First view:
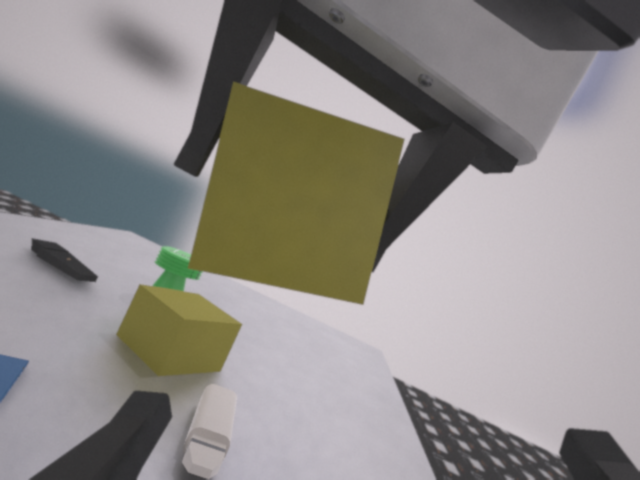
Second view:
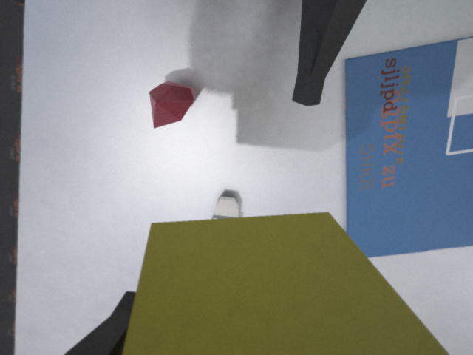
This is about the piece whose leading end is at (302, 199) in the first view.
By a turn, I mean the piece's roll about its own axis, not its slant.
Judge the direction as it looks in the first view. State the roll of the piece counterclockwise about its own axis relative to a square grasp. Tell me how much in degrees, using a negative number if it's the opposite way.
14
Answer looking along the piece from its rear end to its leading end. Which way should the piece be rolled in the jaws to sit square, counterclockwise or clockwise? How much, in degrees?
Counterclockwise, 14°
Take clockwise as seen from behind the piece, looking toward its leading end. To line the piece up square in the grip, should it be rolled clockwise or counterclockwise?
Counterclockwise
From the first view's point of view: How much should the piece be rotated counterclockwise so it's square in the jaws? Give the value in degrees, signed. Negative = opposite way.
-14
